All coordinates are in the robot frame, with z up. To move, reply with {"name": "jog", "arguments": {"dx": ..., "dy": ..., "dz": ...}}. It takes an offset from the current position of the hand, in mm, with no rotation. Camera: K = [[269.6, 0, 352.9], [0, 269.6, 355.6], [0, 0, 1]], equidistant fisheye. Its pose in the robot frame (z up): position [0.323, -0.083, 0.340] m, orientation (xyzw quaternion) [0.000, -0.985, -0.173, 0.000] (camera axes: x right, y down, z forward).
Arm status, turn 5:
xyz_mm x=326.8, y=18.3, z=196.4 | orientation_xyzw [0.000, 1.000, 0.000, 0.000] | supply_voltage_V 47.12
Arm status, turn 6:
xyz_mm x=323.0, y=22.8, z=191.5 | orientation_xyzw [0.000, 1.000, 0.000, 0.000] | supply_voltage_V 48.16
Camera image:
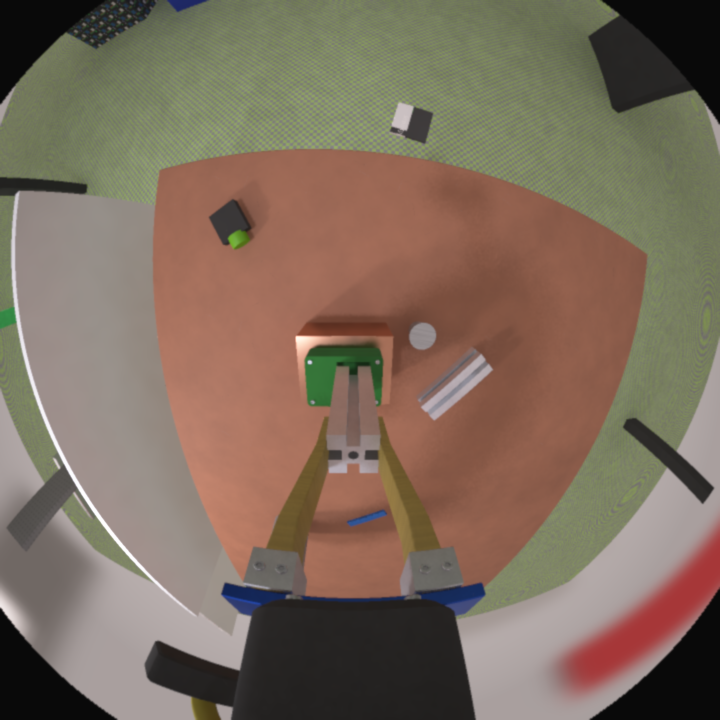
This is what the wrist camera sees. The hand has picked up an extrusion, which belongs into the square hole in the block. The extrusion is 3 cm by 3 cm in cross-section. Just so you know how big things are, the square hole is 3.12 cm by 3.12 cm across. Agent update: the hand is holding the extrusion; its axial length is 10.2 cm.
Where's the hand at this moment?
x=323.0, y=22.8, z=191.5
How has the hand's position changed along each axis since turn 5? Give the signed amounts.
x=-3.8, y=4.5, z=-4.9
